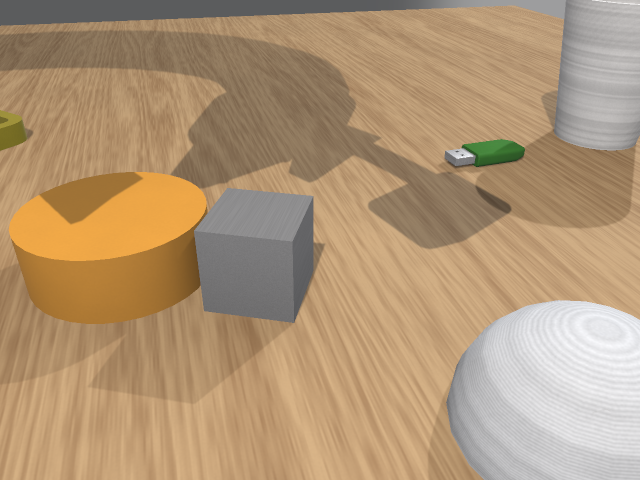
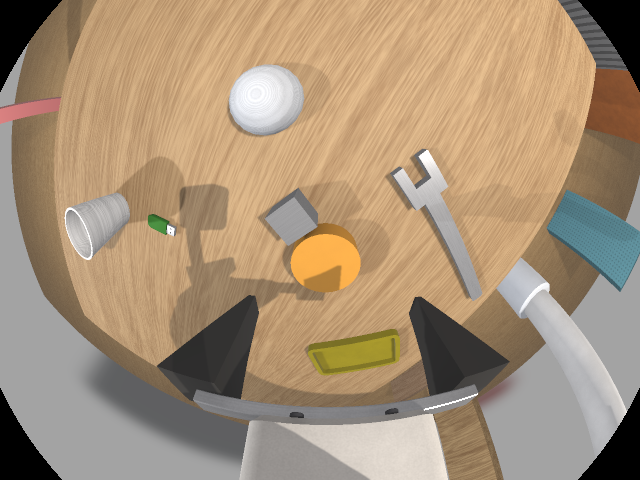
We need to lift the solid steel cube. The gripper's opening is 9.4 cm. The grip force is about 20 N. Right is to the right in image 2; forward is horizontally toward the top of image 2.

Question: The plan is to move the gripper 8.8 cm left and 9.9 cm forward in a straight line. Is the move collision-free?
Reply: Yes.
